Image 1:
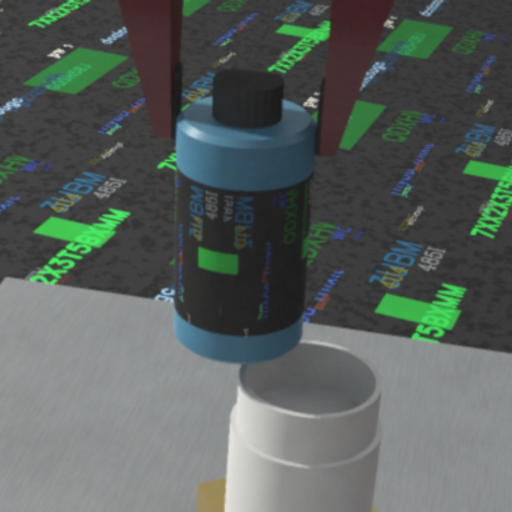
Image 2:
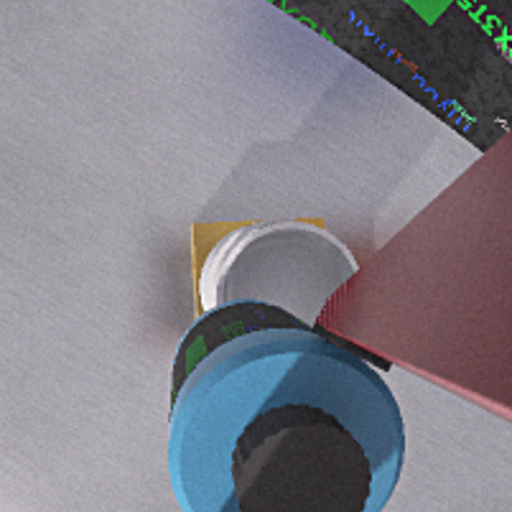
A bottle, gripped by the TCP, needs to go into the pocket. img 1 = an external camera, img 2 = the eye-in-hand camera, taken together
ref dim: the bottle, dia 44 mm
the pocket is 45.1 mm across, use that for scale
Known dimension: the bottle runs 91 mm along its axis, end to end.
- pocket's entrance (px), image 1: x=310, y=377
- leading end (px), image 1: x=238, y=334
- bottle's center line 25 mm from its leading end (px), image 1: x=240, y=269
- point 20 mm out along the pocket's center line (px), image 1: x=315, y=327
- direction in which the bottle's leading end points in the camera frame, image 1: [-0.04, 0.86, 0.51]
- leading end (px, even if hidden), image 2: x=245, y=370
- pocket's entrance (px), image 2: x=292, y=298
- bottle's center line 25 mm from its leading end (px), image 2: x=255, y=390
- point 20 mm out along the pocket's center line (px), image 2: x=306, y=303
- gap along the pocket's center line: 10.9 mm
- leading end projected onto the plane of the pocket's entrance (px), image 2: x=241, y=363
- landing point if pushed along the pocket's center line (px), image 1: x=236, y=361
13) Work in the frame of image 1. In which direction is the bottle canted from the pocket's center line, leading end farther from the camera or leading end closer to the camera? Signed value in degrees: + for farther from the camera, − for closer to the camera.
-1
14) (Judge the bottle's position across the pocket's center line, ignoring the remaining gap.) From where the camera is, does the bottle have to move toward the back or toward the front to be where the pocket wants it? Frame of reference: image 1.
front
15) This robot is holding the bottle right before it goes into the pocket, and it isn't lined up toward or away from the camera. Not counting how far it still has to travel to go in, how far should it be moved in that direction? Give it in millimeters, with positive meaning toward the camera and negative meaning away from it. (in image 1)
+6.6 mm
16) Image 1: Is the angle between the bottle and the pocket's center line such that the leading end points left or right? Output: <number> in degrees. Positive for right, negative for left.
1
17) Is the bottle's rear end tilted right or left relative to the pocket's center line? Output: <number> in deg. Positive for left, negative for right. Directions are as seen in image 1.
1
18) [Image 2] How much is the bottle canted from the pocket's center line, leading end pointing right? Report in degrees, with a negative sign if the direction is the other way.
1
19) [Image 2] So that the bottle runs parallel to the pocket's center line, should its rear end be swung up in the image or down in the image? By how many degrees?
1° up
